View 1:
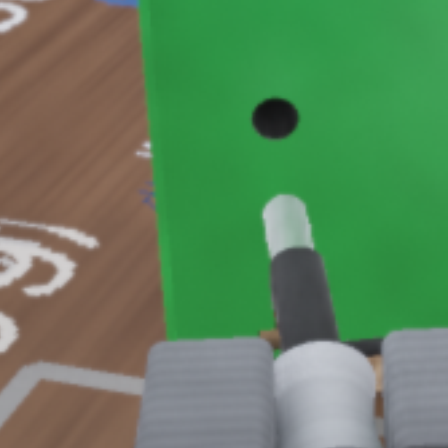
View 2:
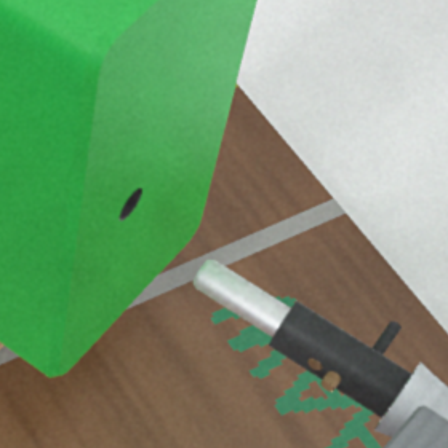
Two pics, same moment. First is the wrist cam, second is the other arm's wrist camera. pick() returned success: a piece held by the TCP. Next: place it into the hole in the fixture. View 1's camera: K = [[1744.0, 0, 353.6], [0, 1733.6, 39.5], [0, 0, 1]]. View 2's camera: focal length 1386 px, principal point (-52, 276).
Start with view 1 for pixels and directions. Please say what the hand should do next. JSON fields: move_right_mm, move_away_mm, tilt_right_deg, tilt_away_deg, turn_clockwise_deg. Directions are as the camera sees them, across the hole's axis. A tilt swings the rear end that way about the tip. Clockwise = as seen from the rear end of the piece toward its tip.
{"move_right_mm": 0.0, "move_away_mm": -4.6, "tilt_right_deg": -3, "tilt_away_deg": -4, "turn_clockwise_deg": 0}
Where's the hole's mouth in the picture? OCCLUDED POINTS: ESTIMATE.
(275, 118)
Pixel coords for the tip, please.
(284, 209)
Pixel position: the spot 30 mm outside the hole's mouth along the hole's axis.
(289, 264)
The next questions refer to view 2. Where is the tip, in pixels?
(200, 271)
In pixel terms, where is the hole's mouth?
(131, 204)
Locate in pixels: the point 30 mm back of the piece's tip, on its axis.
(408, 403)
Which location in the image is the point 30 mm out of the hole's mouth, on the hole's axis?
(332, 332)
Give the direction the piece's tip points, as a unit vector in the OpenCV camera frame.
[-0.79, -0.54, 0.28]
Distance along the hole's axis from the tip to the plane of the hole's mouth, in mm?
11.5 mm
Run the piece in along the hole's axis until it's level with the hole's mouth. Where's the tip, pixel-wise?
(127, 224)
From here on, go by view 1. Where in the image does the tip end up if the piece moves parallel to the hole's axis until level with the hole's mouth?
(279, 157)
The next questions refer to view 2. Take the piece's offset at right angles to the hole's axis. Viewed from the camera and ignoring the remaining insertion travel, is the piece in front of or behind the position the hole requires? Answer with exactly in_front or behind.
behind
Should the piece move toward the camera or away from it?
toward
